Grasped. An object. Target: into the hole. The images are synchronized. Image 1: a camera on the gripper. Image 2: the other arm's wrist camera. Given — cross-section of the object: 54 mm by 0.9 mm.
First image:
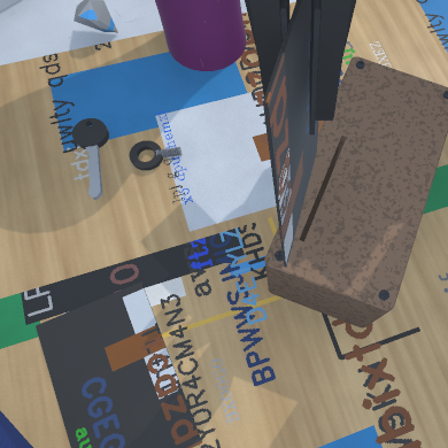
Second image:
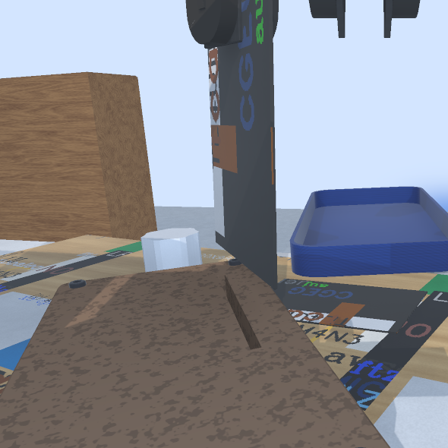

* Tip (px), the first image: (301, 206)
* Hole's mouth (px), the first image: (324, 185)
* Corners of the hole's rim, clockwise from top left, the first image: (341, 135), (346, 137), (304, 241), (299, 239)
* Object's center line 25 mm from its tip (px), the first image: (301, 172)
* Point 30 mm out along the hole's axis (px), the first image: (333, 143)
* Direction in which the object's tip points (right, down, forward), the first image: [0.00, 0.31, 0.95]
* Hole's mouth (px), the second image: (234, 304)
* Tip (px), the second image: (241, 262)
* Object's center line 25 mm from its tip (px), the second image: (238, 172)
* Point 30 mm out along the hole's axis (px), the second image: (223, 185)
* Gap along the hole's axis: 6 mm
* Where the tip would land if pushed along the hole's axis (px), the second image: (243, 283)
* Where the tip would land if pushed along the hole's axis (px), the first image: (300, 213)
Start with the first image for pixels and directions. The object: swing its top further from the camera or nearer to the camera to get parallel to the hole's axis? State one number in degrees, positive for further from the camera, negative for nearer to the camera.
-1
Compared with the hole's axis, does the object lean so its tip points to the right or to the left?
Right
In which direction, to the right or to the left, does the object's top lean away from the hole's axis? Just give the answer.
Left
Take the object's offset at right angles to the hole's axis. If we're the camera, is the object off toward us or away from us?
toward us
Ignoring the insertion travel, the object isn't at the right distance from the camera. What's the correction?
Move it farther from the camera.
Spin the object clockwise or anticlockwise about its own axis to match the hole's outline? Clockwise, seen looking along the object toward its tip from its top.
Clockwise
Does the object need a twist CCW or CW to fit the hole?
It needs a 7° twist CW.
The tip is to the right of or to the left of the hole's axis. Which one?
Left
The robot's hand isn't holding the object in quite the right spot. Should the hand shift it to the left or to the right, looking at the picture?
It should shift it to the right.
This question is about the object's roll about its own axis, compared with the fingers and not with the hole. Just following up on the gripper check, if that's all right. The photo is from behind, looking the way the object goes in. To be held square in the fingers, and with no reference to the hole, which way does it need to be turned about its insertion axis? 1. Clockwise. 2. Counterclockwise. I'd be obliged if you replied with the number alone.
2
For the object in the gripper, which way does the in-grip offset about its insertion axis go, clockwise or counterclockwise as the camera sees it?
clockwise
